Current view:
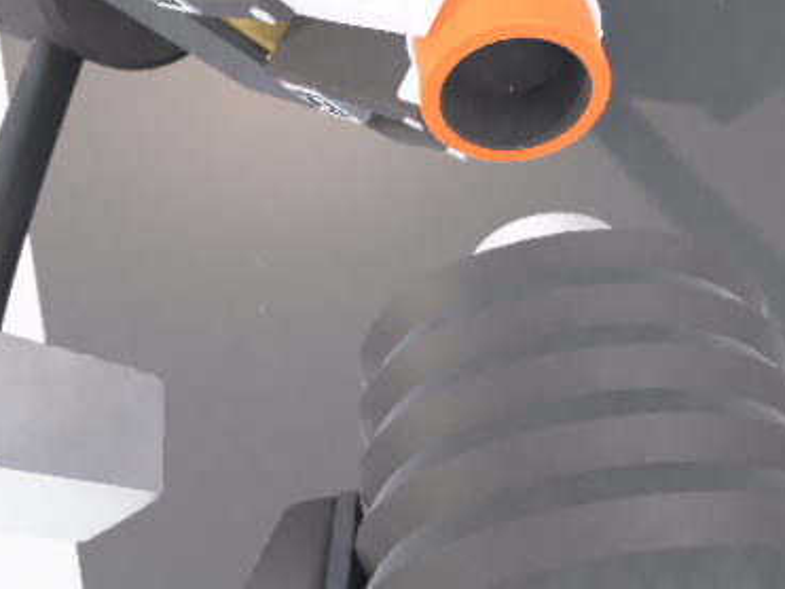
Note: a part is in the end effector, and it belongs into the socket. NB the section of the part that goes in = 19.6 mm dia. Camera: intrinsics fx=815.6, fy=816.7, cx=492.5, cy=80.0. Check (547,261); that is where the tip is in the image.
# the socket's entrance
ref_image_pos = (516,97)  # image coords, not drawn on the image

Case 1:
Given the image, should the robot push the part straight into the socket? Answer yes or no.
Yes. It's lined up and straight, so slide it straight in.
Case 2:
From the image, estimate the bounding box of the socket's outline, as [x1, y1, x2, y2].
[443, 40, 588, 148]
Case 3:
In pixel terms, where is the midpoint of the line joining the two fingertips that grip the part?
(588,483)
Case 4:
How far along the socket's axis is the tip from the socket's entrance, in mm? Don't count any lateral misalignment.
29.3 mm
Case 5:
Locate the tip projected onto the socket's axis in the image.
(547,261)
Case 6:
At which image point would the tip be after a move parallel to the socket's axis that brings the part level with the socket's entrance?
(516,97)
